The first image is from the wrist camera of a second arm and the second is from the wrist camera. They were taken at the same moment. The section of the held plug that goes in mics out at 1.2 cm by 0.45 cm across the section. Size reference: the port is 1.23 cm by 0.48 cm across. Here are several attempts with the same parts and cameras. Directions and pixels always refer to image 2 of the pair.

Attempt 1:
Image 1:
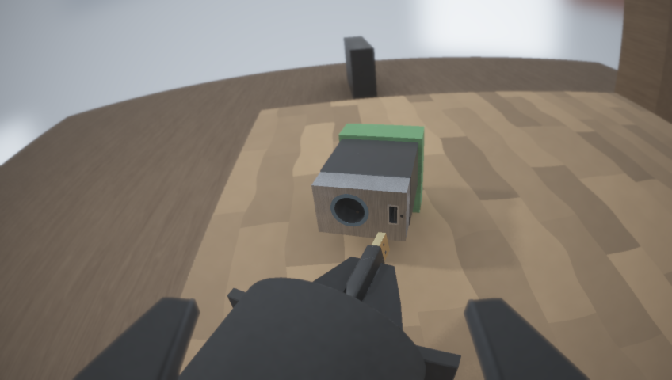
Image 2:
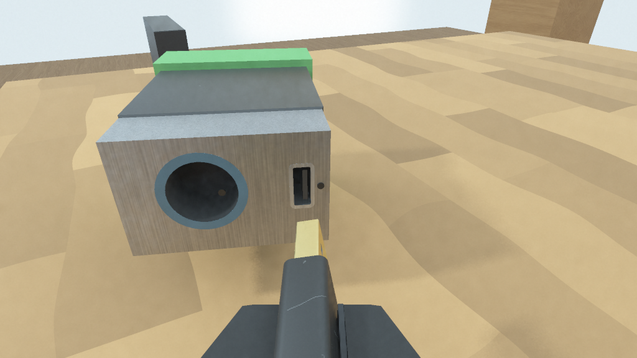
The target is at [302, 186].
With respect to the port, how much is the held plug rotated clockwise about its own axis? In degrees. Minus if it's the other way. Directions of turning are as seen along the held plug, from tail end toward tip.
-10
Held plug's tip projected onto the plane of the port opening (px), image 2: [301, 176]

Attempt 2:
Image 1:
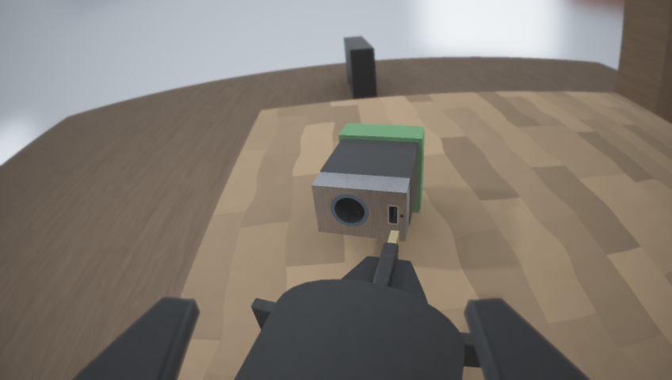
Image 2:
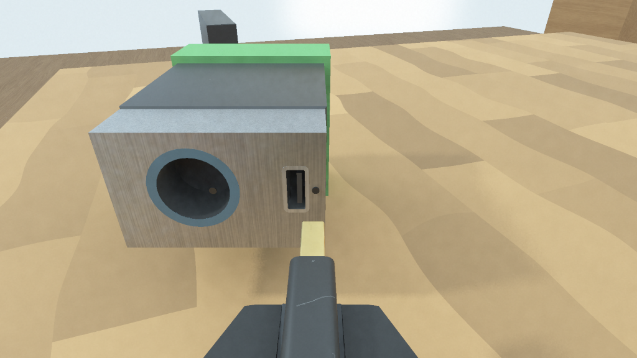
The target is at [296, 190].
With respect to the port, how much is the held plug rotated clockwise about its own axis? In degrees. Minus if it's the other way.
0
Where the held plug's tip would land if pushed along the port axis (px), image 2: [314, 186]

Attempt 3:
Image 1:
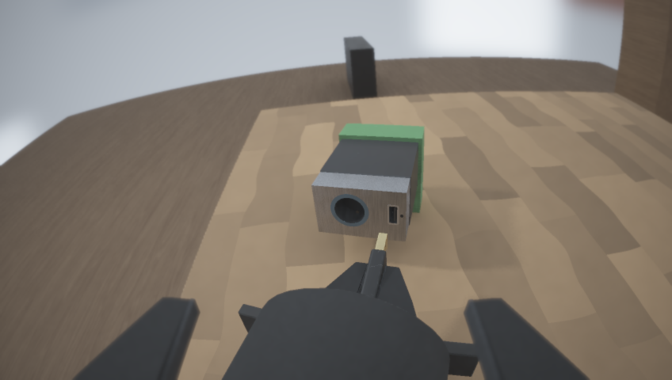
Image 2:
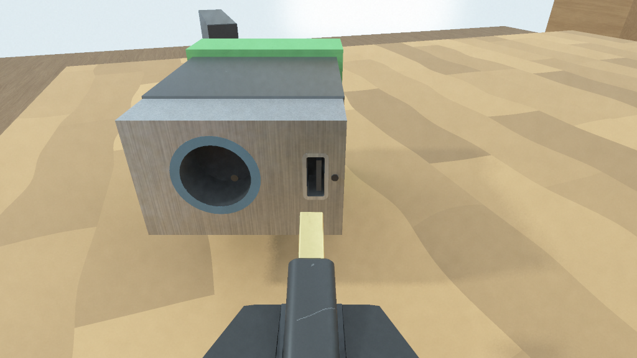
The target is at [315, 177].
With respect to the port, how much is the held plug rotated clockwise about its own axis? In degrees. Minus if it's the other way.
+1
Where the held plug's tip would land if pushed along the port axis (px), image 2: [312, 168]

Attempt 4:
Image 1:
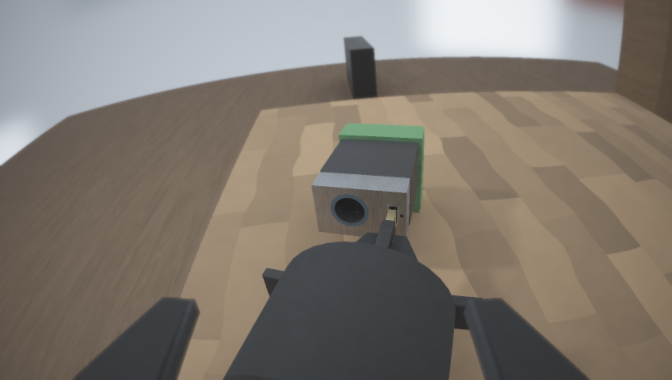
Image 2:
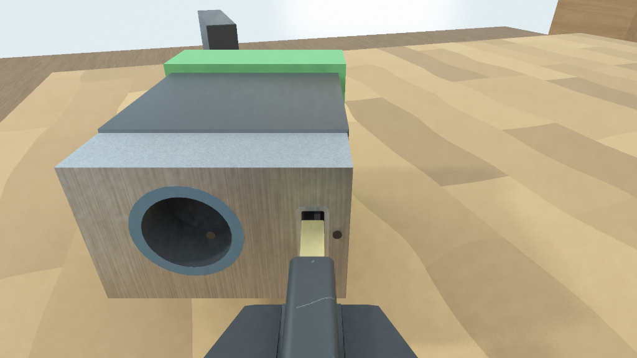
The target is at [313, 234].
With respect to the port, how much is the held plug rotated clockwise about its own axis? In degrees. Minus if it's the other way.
0
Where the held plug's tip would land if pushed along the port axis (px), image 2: [313, 234]

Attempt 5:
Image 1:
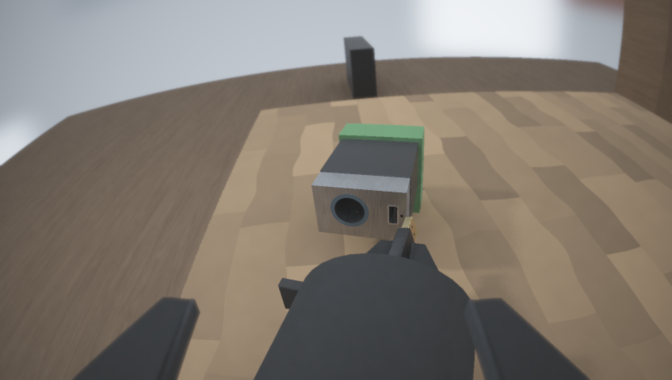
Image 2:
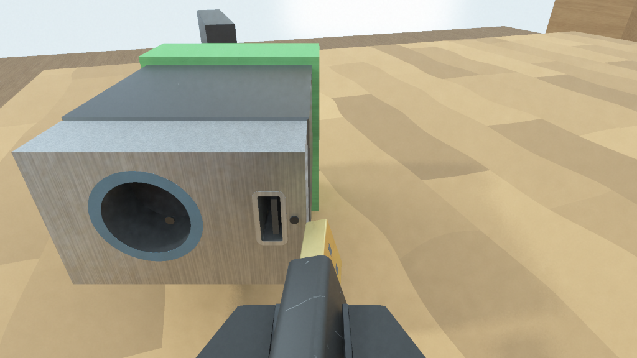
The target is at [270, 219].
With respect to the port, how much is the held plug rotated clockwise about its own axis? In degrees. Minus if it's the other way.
-16
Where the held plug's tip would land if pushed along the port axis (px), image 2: [323, 226]

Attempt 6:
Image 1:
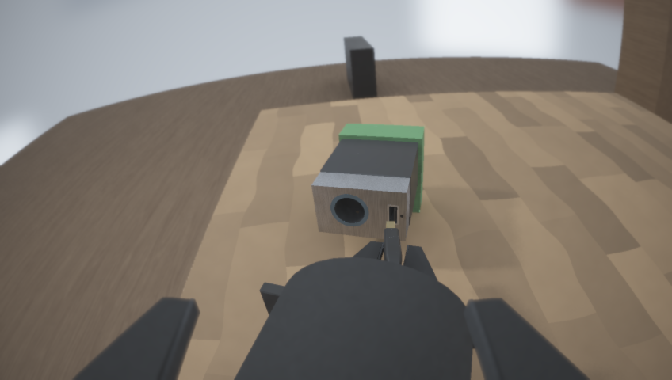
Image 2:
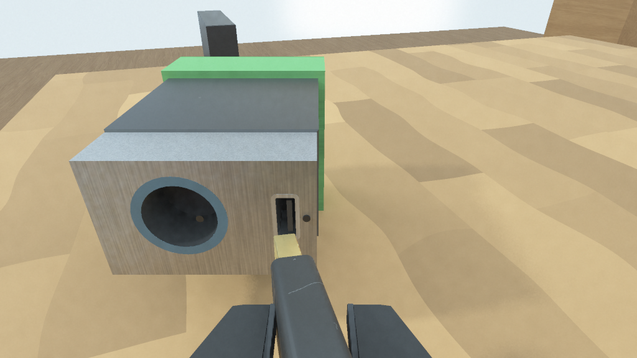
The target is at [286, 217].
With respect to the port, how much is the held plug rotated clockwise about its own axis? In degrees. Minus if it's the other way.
0
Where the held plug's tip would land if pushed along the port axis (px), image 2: [290, 212]
